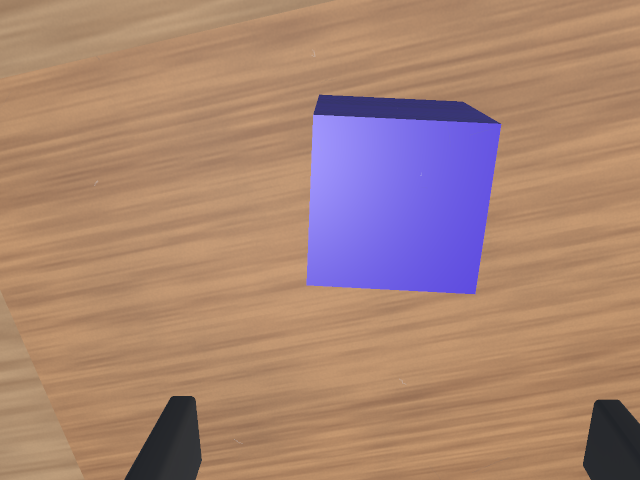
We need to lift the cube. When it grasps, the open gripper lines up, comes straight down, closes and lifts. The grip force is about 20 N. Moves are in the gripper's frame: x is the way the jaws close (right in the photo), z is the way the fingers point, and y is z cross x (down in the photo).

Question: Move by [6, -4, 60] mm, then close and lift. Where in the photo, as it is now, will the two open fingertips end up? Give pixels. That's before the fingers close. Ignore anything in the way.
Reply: [265, 281] and [524, 282]

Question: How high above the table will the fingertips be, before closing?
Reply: 28 mm

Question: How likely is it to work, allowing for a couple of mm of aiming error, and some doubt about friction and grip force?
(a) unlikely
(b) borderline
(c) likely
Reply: b
